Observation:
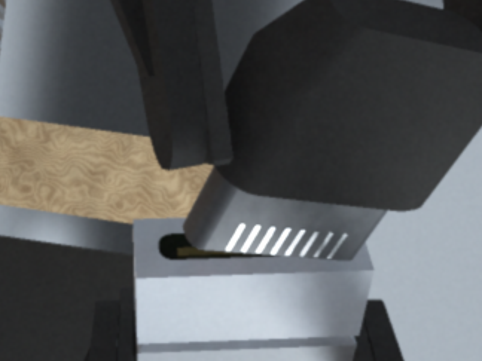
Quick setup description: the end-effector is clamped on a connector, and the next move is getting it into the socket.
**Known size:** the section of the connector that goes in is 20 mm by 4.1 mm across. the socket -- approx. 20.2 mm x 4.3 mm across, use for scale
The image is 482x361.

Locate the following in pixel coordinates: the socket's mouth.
(250, 243)
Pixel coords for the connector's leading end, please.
(270, 242)
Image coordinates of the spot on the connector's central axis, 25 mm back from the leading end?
(401, 35)
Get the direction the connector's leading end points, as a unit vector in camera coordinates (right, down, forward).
[-0.36, 0.66, 0.66]
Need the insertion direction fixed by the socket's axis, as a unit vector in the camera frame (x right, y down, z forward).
[0.00, 0.70, 0.71]
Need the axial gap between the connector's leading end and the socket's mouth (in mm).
5.5 mm
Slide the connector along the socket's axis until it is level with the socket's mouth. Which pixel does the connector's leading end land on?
(266, 280)
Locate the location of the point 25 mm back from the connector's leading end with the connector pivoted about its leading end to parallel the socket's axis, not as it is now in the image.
(297, 19)
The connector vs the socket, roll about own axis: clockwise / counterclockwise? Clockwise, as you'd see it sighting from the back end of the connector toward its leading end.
Counterclockwise
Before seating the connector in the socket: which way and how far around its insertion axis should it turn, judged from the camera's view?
clockwise 13°
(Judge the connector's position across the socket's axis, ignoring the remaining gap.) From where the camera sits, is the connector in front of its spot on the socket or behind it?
in front
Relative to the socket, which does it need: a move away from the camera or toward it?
away
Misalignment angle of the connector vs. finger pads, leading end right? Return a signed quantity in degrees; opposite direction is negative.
-21
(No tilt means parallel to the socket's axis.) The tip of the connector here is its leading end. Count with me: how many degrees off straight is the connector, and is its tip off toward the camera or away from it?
4 degrees, toward the camera.
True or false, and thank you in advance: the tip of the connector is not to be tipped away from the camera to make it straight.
False
